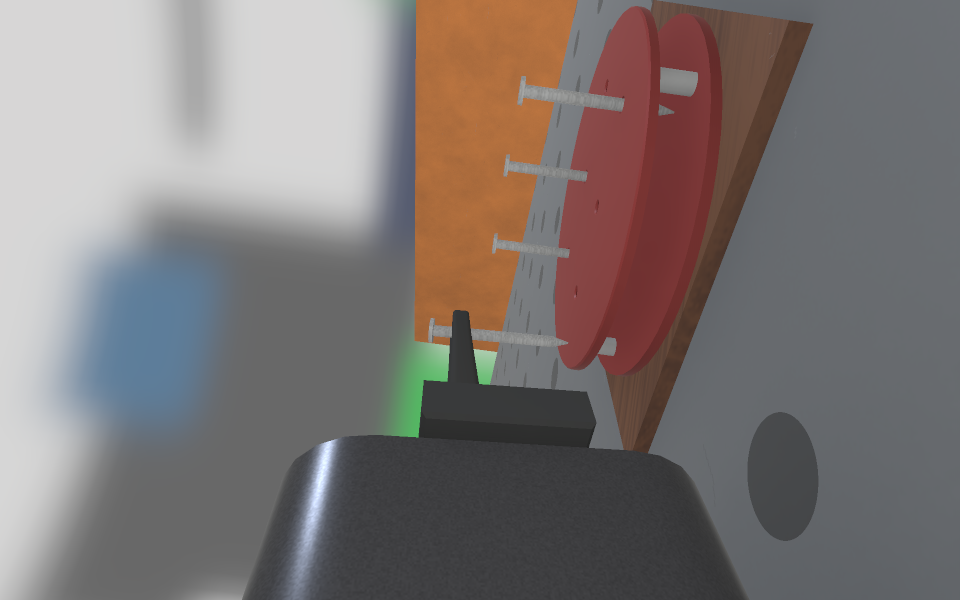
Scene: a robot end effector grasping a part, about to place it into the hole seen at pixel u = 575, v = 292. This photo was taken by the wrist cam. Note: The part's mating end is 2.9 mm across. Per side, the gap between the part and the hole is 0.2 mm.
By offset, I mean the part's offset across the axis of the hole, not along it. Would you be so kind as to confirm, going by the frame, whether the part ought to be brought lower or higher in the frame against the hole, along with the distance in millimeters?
Higher, 14.0 mm
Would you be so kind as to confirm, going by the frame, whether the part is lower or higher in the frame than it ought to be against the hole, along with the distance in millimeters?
Lower, 14.0 mm
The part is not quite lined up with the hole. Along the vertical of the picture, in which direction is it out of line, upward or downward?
Downward
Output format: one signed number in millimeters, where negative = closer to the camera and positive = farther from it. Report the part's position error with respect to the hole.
-9.2
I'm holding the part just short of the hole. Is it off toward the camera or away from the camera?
It's off toward the camera.
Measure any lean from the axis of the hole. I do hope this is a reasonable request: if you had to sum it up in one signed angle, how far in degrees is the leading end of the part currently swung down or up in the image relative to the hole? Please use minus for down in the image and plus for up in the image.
+2°
